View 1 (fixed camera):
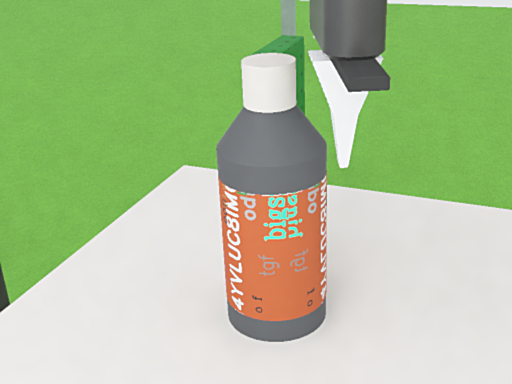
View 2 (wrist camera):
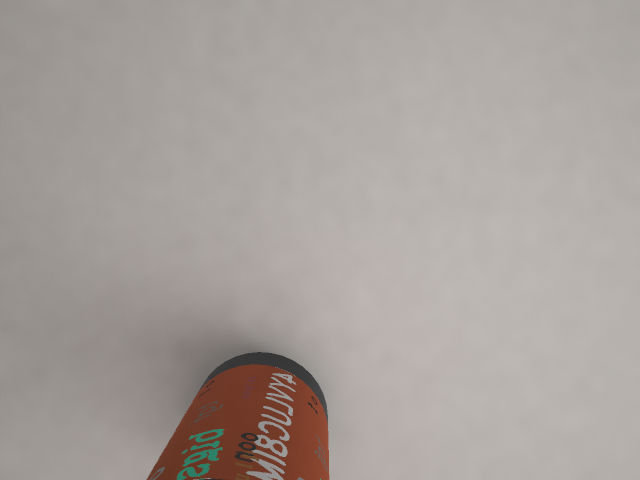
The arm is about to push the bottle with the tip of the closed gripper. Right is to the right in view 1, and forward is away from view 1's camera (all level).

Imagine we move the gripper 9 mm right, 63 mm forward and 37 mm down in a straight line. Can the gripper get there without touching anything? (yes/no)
yes
